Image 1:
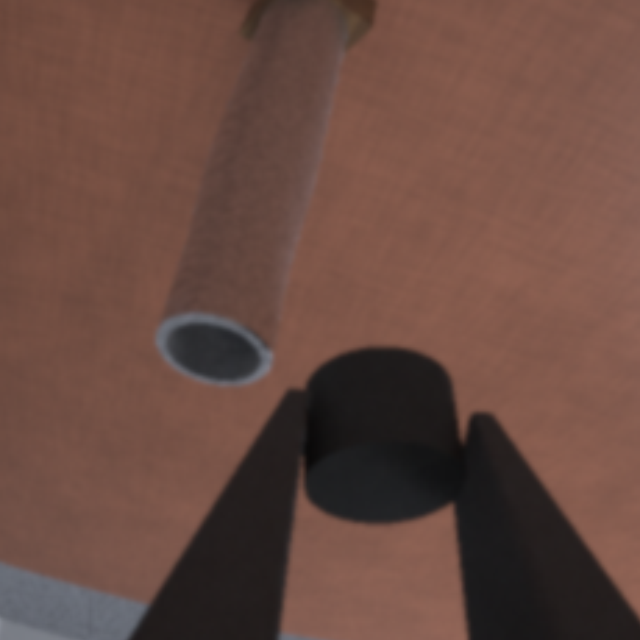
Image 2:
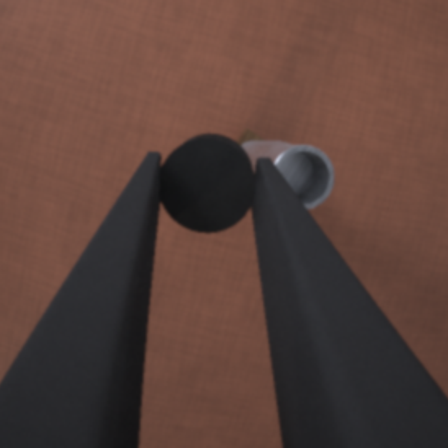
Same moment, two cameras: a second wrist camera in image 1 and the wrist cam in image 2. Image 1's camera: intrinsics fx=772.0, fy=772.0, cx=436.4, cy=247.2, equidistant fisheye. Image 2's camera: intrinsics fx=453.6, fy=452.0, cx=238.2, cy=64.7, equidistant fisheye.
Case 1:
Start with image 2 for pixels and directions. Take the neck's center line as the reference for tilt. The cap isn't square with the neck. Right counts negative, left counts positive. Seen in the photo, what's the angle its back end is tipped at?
7°

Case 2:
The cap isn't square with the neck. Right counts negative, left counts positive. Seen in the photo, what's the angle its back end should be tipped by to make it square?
-7°

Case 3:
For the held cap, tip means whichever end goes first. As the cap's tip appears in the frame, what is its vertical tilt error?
Tip tilted up

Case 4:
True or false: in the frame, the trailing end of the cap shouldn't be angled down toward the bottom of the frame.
True

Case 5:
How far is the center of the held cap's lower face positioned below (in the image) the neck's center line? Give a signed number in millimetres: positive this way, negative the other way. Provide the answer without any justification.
-1.5

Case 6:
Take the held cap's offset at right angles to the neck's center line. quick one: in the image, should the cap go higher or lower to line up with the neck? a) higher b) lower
b

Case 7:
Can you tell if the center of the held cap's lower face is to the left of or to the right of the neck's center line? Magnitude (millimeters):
Left, 28.4 mm

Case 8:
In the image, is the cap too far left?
Yes

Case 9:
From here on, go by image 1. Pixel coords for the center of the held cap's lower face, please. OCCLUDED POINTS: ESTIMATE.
x=378, y=393

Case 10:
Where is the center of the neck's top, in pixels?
x=212, y=353

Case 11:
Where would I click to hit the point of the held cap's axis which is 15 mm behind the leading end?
x=384, y=470

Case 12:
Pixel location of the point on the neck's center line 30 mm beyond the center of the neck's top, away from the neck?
x=175, y=517

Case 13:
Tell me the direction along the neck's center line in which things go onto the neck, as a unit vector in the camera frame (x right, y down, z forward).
[0.02, -0.72, 0.69]

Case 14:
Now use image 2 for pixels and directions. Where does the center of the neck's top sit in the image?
x=303, y=177

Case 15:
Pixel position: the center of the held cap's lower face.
x=210, y=175

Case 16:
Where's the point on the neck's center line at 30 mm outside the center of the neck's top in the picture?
x=334, y=187

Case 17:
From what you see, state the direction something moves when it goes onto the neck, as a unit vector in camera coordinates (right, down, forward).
[-0.11, 0.16, 0.98]

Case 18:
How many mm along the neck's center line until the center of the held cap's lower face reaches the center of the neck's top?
3.0 mm

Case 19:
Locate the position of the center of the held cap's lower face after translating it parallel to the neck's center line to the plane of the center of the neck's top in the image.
x=210, y=174

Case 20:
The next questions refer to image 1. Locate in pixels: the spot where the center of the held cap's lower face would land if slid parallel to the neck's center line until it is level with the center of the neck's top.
x=379, y=378

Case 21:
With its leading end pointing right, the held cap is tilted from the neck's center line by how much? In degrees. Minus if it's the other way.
-6

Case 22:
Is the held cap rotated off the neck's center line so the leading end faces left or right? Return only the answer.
Left

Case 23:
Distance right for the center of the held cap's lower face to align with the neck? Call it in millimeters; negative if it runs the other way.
-28.4

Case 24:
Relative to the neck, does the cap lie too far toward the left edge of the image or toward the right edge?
It lies too far toward the right edge.
